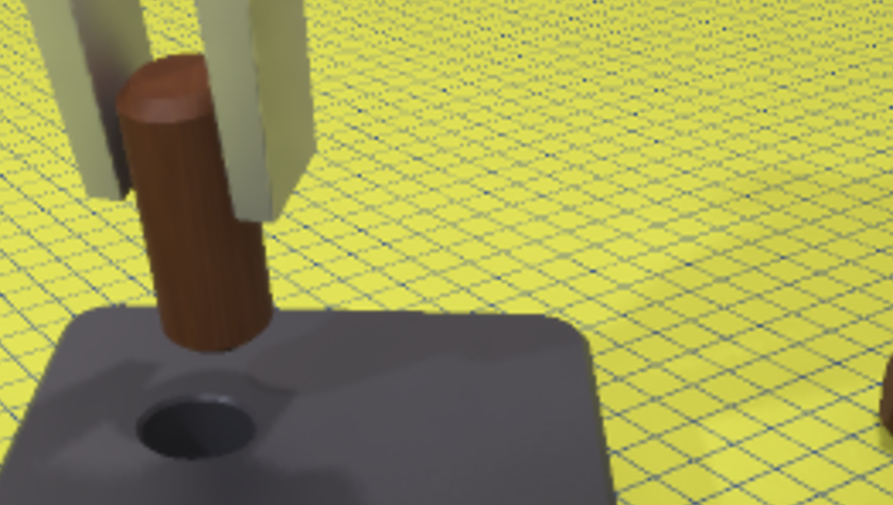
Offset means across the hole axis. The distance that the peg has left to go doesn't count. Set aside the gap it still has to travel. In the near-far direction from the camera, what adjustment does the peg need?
Move it nearer the camera.
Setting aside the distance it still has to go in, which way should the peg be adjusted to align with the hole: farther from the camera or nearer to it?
Nearer
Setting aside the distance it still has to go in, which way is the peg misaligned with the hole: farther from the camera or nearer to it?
Farther
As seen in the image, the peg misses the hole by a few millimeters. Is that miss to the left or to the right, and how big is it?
To the right, 3.6 mm
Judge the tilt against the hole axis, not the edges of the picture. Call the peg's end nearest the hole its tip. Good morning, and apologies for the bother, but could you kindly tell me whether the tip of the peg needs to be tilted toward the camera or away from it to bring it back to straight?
Toward
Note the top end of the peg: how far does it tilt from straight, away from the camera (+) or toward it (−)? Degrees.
-8°
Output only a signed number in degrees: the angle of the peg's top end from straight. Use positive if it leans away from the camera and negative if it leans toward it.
-8
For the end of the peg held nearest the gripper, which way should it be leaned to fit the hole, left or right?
right
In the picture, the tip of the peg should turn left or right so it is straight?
left
